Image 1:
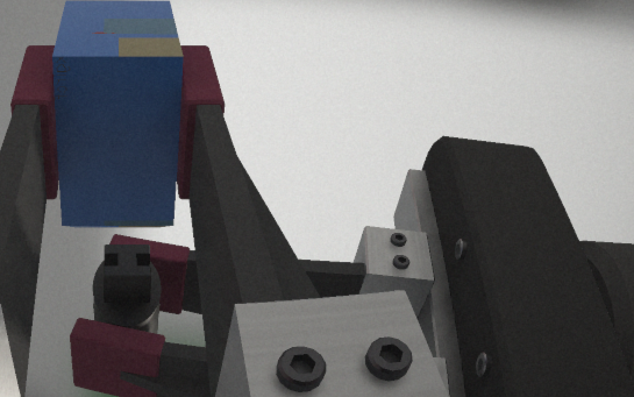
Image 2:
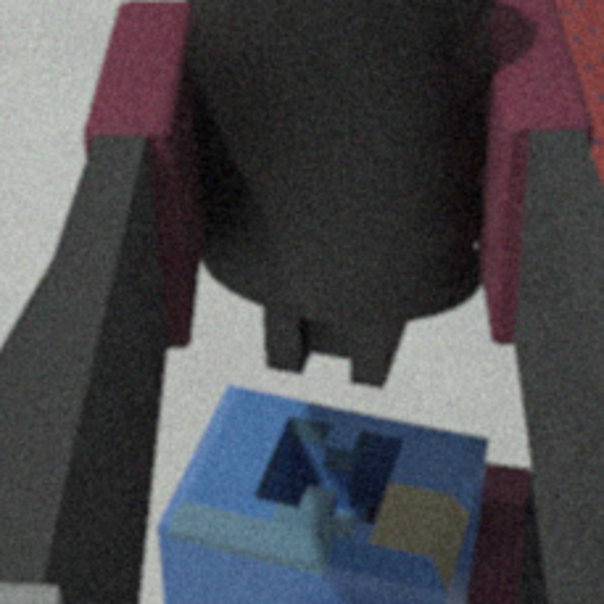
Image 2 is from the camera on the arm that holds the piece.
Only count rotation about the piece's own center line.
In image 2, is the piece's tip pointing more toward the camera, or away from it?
Away

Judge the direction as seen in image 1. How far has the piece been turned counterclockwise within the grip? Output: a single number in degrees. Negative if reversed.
+15

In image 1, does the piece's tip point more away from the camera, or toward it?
Toward
